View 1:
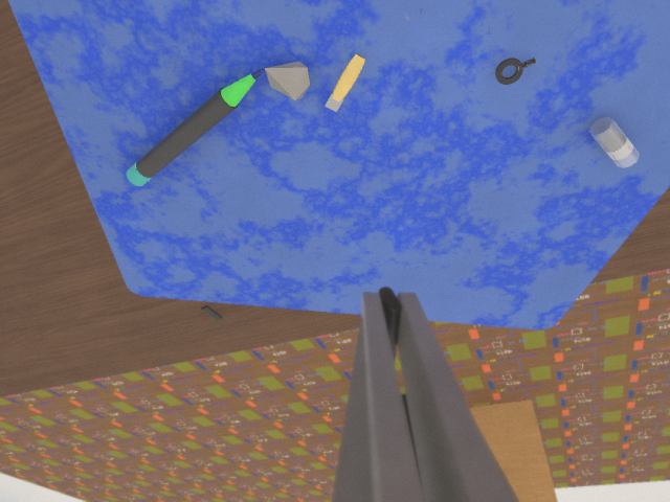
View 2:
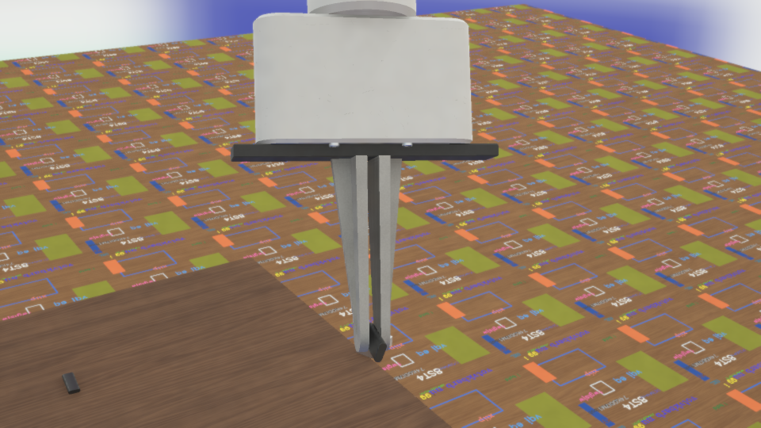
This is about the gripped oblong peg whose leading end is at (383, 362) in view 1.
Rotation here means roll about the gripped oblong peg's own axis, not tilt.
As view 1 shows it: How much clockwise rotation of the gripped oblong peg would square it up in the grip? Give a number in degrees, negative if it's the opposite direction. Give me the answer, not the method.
18

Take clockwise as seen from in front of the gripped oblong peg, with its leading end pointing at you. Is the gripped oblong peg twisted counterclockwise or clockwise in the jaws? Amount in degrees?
clockwise, 18 degrees

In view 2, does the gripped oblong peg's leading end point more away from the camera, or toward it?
toward
